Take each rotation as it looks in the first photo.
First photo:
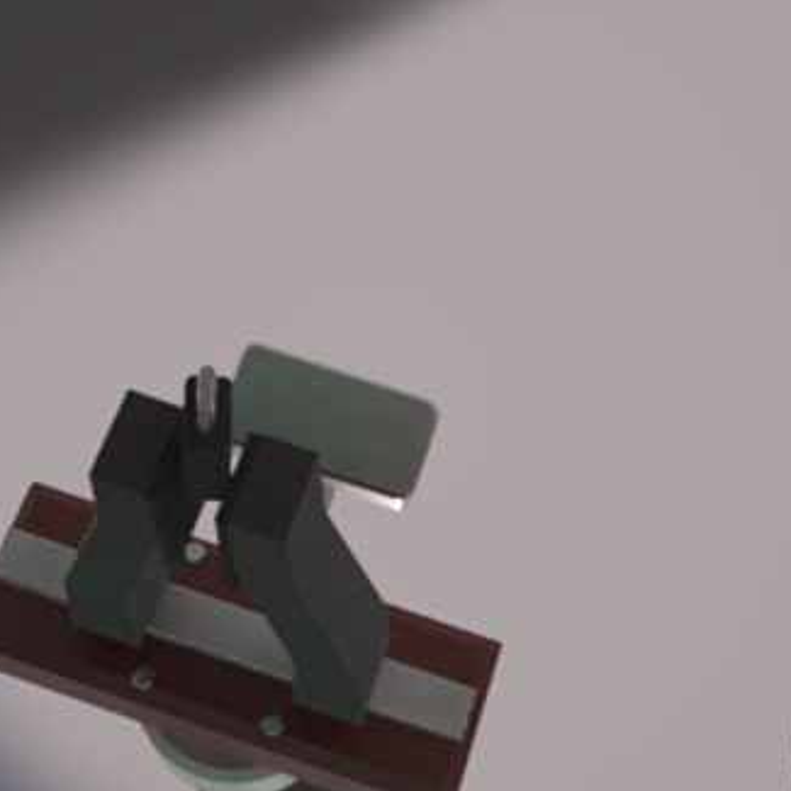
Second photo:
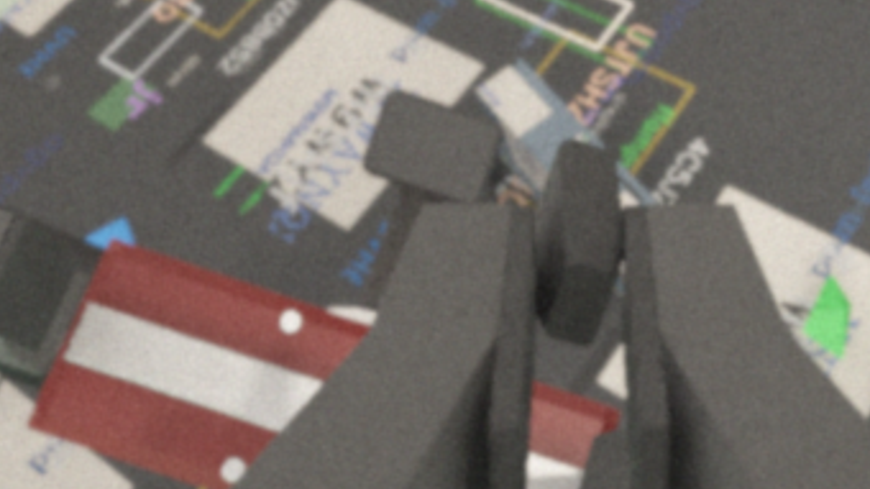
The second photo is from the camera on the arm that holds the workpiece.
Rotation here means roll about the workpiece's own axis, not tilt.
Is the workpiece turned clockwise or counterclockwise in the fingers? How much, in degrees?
19 deg counterclockwise
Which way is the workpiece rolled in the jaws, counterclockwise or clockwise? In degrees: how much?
19 deg counterclockwise
